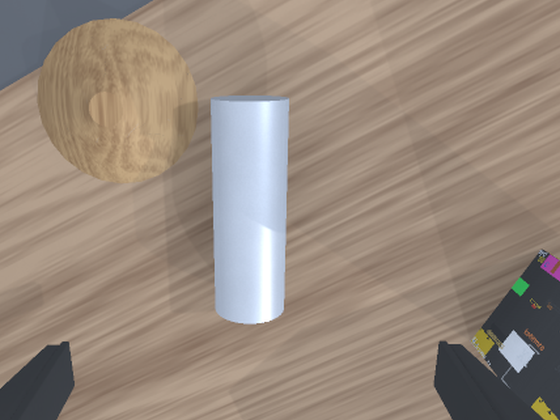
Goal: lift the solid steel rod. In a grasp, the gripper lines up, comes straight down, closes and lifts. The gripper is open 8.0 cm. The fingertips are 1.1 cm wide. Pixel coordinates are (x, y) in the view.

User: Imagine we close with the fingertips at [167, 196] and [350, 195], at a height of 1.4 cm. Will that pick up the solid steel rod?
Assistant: Yes
